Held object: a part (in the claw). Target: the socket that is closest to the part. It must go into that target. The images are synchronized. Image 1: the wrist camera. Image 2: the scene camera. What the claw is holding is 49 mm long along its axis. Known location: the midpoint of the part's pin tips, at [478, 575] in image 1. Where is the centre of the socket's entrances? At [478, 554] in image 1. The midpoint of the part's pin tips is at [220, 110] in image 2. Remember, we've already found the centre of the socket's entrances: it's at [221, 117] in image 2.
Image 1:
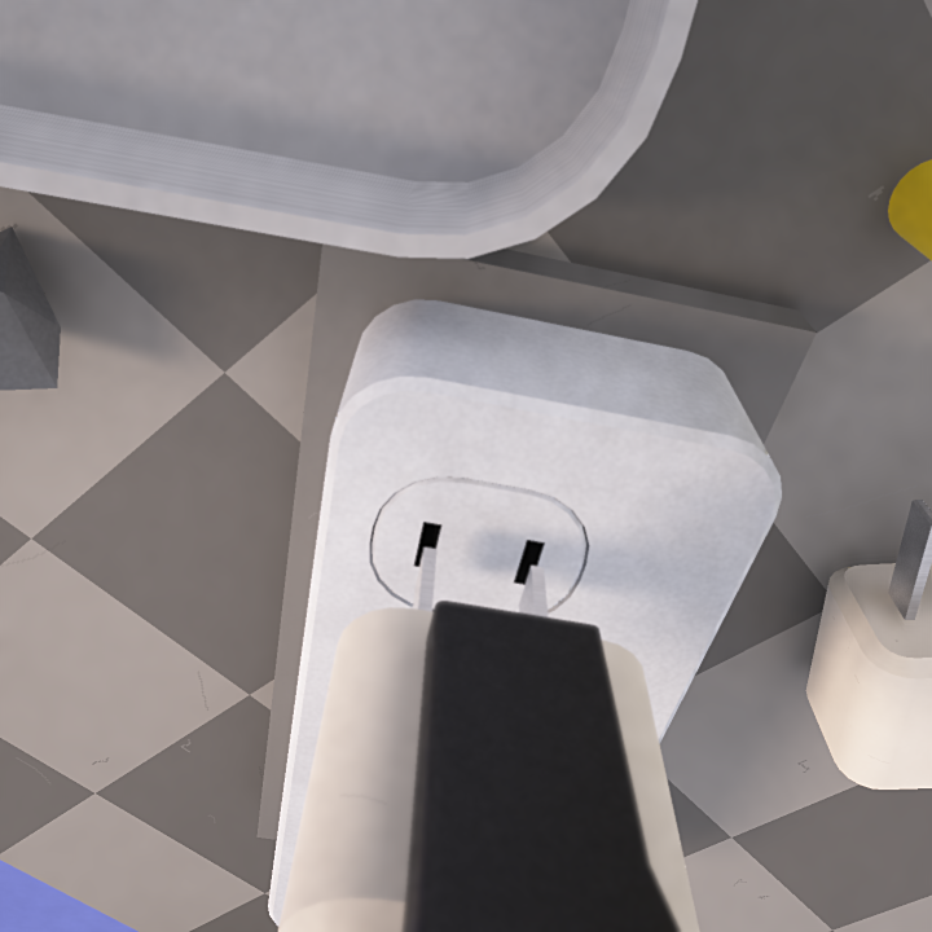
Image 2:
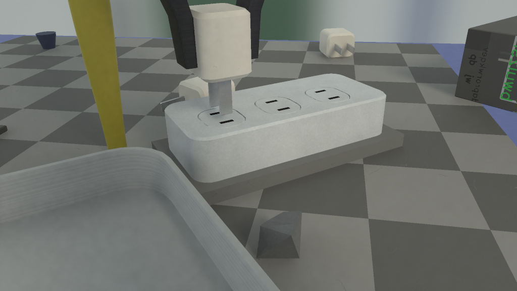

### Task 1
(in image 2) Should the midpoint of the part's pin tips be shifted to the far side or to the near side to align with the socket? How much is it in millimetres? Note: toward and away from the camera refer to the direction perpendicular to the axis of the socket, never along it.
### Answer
0.0 mm
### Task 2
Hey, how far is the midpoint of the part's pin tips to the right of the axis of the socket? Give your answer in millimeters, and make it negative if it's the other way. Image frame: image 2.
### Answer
0.0
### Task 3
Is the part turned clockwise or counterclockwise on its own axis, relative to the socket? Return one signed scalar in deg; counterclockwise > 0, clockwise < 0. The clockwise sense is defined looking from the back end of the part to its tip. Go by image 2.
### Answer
0
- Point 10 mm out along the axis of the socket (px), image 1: [478, 611]
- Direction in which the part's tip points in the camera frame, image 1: [0.01, -0.55, 0.84]
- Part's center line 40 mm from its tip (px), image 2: [215, 28]
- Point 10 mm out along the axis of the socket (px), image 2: [220, 98]
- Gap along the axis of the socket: 3.9 mm
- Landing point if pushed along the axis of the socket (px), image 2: [221, 117]
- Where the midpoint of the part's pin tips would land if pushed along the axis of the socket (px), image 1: [479, 554]
